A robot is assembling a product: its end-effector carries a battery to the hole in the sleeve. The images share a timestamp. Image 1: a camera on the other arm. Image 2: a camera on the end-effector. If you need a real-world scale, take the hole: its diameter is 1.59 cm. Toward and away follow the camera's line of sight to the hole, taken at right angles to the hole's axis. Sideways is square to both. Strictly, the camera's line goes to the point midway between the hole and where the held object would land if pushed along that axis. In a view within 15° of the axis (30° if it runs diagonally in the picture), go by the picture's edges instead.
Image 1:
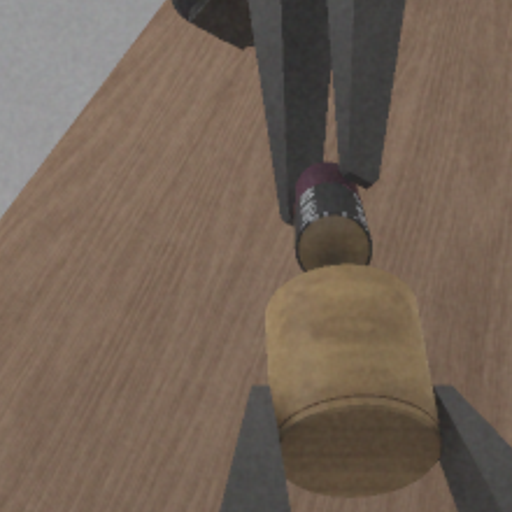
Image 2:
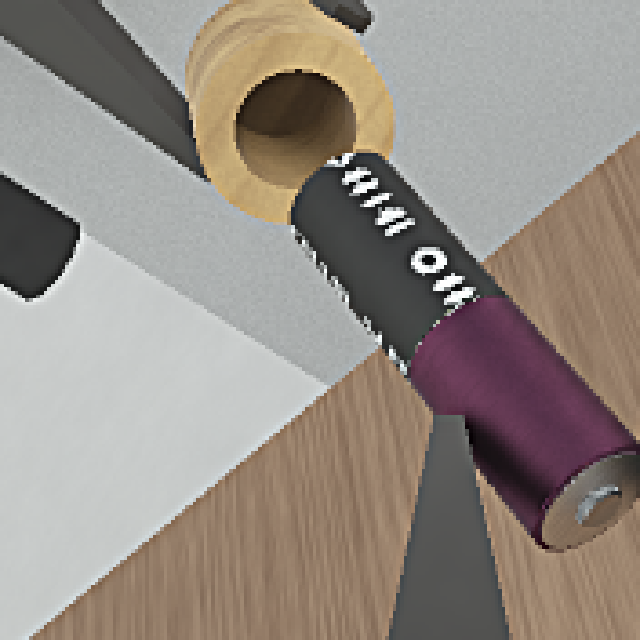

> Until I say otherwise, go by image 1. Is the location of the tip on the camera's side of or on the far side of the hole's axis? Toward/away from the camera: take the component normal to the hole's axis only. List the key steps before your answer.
Image 1: tip at [333, 249], hole at [340, 315]
Image 2: tip at [340, 198], hole at [296, 129]
Let g be the gap along the axis, d the offset away from image 1's camera, and s the offset to the right in image 1
s ≈ 0.1 mm
In image 1 it looks 12.1 mm out along the axis: 0.78 g - 0.63 d = 12.1
In image 2 it looks 9.4 mm out along the axis: 0.3 g + 0.86 d + 0.41 s = 9.4
Solving: g = 19.0 mm, d = 4.3 mm
Answer: Far side
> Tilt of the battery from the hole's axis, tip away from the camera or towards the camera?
Towards
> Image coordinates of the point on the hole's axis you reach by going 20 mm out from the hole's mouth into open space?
[330, 229]
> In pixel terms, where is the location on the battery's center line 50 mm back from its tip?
[326, 192]
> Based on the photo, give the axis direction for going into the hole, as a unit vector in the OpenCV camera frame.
[-0.01, 0.72, -0.70]
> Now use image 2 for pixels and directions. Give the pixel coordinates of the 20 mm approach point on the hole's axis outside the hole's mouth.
[315, 177]
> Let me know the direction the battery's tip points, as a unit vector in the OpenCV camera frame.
[-0.48, -0.58, 0.66]
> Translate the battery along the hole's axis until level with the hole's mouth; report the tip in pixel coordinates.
[319, 151]
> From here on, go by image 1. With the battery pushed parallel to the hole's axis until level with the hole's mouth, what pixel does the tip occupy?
[343, 330]
